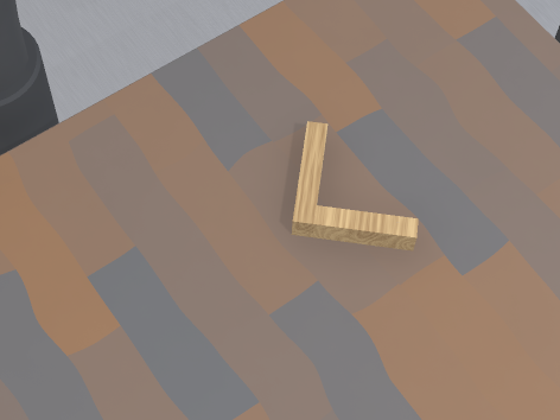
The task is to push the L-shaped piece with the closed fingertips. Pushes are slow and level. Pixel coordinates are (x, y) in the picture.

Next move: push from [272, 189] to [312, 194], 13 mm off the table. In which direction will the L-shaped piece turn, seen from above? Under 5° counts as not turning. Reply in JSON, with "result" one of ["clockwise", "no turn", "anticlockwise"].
{"result": "no turn"}
